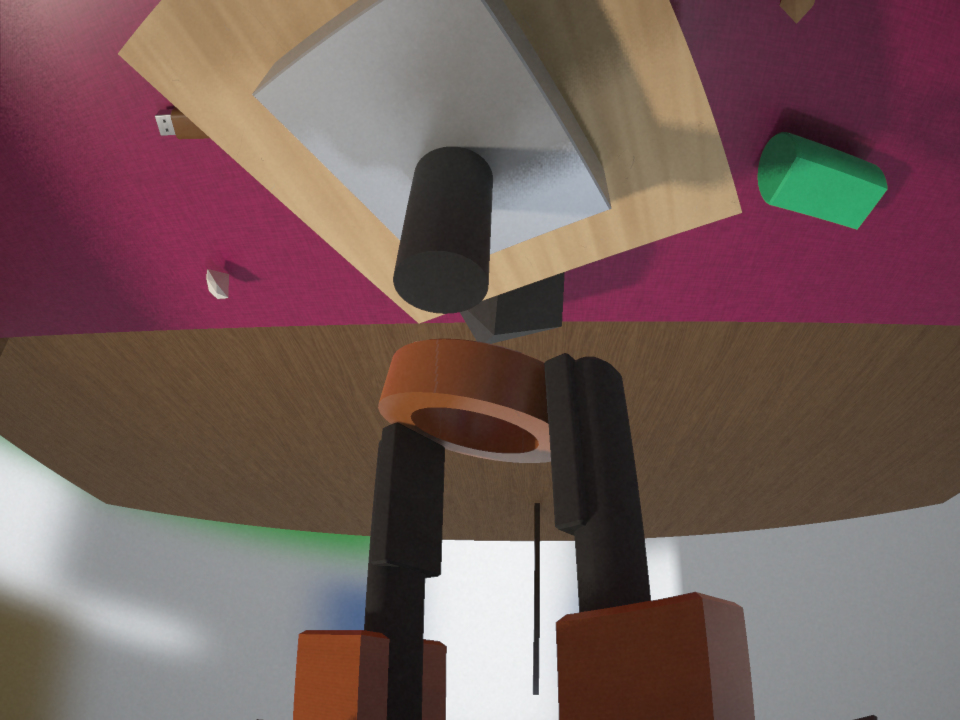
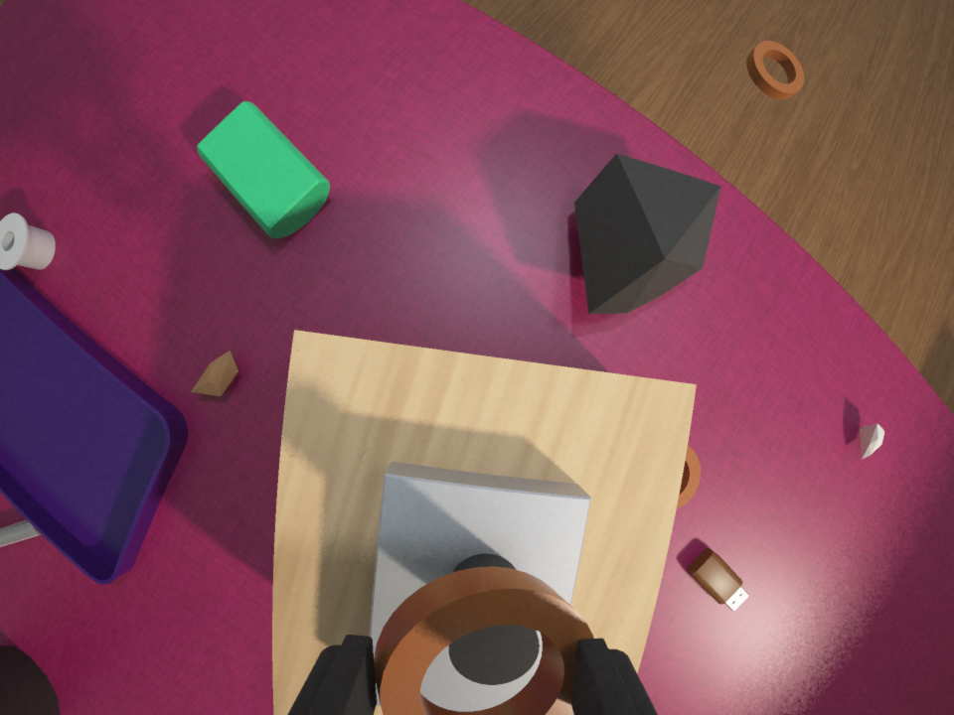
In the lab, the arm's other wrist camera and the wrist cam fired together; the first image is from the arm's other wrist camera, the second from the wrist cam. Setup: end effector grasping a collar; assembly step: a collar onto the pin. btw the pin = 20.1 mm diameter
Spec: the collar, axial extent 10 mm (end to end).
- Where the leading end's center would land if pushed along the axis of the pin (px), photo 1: (488, 301)
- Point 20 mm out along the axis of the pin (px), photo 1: (431, 365)
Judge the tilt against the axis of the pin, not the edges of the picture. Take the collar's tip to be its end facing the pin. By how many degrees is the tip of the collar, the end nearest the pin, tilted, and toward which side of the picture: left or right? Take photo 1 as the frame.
9.5° to the right
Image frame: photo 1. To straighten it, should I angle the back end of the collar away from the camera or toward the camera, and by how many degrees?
Toward the camera, 9.2 degrees
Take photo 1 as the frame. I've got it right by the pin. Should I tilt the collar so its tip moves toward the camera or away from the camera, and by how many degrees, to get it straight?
Tip away from the camera, 9.2°
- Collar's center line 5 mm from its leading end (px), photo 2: (486, 672)
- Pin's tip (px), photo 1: (440, 284)
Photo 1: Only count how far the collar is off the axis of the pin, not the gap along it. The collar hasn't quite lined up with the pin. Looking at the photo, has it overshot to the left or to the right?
It has overshot to the right.
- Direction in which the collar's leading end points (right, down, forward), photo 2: [-0.28, 0.01, 0.96]
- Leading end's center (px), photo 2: (478, 658)
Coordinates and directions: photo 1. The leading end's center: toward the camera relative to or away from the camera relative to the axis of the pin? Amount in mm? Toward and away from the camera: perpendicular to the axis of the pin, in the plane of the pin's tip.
Away, 4.6 mm
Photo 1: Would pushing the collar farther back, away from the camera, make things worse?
Yes
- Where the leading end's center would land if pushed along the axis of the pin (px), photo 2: (473, 609)
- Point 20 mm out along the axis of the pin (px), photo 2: (501, 700)
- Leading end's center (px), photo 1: (485, 384)
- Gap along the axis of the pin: 20.6 mm
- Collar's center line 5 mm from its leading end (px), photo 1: (479, 408)
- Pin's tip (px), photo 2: (494, 649)
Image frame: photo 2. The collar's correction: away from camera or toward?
Away from the camera.
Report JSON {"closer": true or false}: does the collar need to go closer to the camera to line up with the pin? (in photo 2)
{"closer": false}
